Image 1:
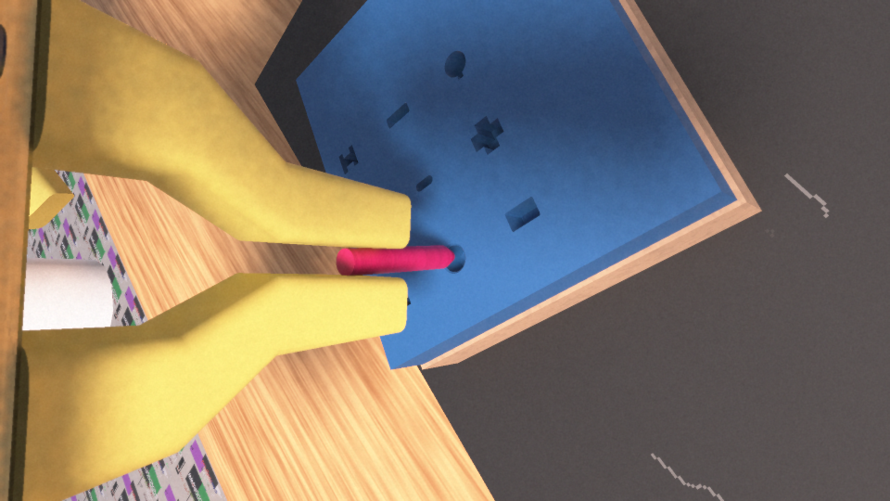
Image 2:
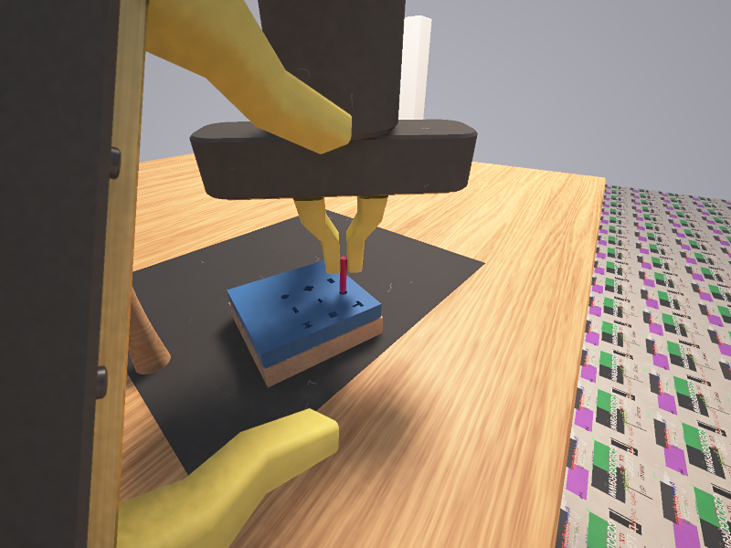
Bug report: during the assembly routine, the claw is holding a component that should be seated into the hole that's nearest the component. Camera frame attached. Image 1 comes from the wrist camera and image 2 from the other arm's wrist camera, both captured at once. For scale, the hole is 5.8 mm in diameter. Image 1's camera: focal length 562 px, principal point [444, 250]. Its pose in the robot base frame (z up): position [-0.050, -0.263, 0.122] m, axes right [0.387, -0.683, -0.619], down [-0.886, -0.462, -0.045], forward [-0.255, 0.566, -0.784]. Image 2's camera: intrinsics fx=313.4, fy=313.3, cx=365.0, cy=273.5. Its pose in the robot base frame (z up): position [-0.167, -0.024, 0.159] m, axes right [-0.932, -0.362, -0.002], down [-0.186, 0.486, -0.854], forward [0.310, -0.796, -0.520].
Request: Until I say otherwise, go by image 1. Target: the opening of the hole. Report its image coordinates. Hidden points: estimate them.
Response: [453, 258]

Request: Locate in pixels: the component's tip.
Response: [450, 256]

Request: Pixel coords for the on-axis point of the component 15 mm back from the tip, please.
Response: [401, 259]

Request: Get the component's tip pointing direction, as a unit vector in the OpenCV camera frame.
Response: [0.64, -0.03, 0.77]

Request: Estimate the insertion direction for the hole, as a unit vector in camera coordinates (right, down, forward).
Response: [0.62, 0.04, 0.78]

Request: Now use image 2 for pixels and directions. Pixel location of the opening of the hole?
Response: [343, 292]

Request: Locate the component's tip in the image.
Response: [342, 292]

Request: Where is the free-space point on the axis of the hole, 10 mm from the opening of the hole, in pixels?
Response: [342, 280]

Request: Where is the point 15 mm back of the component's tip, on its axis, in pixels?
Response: [343, 275]

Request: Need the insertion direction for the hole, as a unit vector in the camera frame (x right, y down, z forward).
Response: [0.00, 0.85, 0.52]

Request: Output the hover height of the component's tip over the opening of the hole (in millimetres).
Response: 0.2 mm

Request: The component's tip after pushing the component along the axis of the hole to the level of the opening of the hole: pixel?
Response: [342, 292]

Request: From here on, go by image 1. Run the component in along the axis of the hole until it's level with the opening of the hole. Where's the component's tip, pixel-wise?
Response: [451, 256]

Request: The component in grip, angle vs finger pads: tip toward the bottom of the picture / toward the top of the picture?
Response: Up

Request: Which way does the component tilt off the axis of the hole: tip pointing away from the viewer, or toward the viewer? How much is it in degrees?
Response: Toward, 1°

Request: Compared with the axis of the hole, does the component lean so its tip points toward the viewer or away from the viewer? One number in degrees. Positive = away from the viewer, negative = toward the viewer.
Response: -1

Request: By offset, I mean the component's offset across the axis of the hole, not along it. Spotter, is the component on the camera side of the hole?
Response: No
